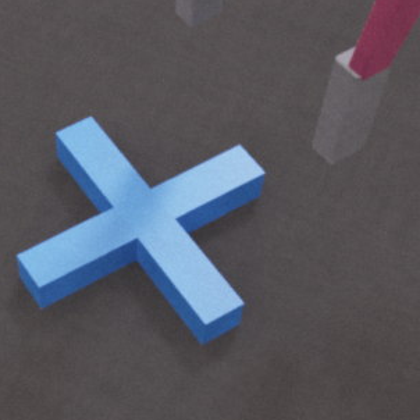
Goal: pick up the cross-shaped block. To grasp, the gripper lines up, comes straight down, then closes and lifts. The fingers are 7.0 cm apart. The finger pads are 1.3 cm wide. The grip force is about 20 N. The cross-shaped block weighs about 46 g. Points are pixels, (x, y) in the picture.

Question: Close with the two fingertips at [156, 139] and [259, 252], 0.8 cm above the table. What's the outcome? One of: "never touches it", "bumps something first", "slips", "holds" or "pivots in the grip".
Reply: holds
